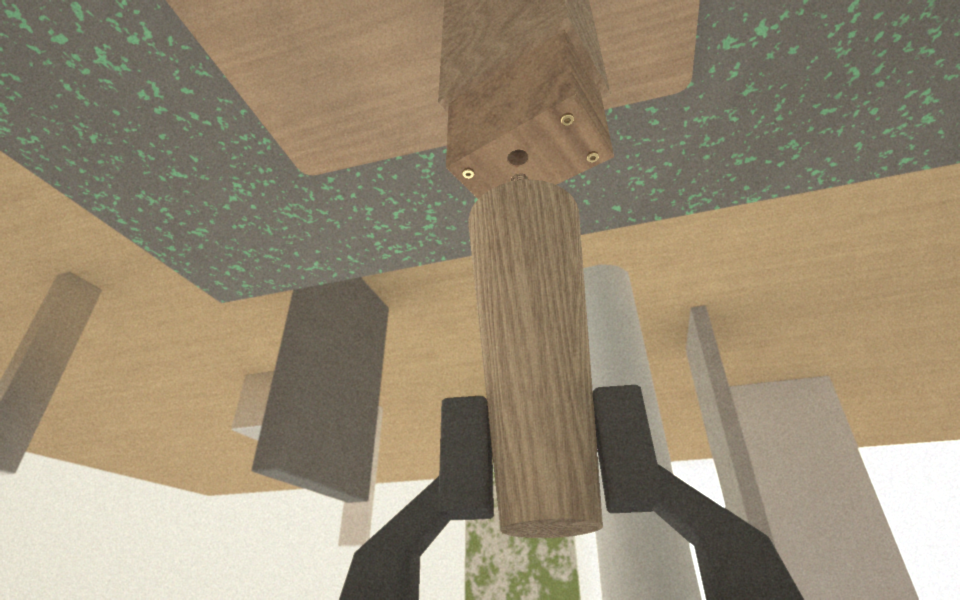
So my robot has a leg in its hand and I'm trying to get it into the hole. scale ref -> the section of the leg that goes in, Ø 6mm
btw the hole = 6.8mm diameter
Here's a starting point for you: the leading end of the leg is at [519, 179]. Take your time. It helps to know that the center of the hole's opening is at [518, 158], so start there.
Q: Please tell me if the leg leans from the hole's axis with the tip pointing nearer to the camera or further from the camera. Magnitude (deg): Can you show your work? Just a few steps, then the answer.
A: If it were straight, the leg would be seen about 45° from end-on
It's seen about 42° from end-on
Its back end leans 45 - 42 = 3° nearer to the camera, so its tip points further from the camera
Answer: further, 3 degrees

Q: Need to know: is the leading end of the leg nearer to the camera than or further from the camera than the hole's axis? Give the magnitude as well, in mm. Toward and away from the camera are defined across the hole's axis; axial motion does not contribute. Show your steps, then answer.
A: Tip at [519, 179], hole at [518, 158]
Gap along the axis ≈ 7.7 mm
Pushed straight in, it lands at [518, 163]
Its miss has a component of 4.9 px further from the camera
Scale that way ≈ 2.29 px/mm
Offset = 4.9 / 2.29 = 2.1 mm
Answer: further, 2.1 mm

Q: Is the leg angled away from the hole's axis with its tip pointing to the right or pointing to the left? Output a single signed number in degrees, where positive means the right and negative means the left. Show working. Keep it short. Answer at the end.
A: Tip at [519, 179]
50 mm back along its center line: [531, 306]
If it were straight, that would be at [528, 311]
The difference has a component of 3.0 px to the right
At about 3.71 px/mm, that's 3.0 / 3.71 = 0.8 mm
Its back end leans asin(0.8 / 50) = 1° that way, so its tip points to the left
Answer: -1

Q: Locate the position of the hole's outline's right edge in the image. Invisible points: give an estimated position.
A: [528, 157]

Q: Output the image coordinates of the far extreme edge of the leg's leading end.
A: [520, 186]

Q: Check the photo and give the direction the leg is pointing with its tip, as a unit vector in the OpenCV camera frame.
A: [-0.02, -0.82, 0.57]
